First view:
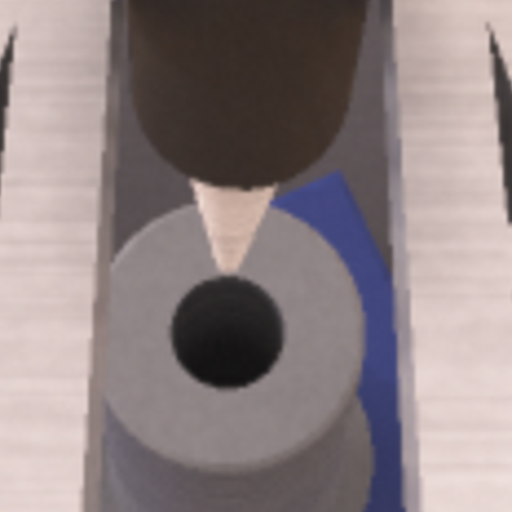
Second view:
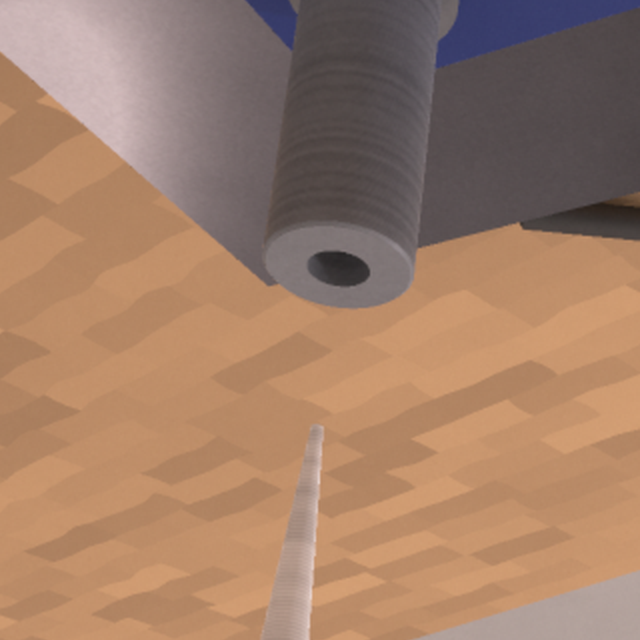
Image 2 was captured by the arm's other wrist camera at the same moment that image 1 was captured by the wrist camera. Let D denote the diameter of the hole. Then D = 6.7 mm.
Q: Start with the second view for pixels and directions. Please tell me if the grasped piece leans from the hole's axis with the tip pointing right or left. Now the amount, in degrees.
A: right, 1°
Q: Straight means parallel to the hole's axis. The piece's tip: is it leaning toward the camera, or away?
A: away
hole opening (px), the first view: (227, 332)
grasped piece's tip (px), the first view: (228, 261)
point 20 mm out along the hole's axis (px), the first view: (228, 247)
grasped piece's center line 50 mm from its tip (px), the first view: (246, 9)
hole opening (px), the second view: (338, 269)
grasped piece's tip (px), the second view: (317, 427)
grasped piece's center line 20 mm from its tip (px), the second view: (290, 604)
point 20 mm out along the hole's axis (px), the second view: (318, 432)
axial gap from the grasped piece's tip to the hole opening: 19.8 mm
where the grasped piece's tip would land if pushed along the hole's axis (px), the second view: (337, 265)
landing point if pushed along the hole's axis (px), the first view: (227, 344)
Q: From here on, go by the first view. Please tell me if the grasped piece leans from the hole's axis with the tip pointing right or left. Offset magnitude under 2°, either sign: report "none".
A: none
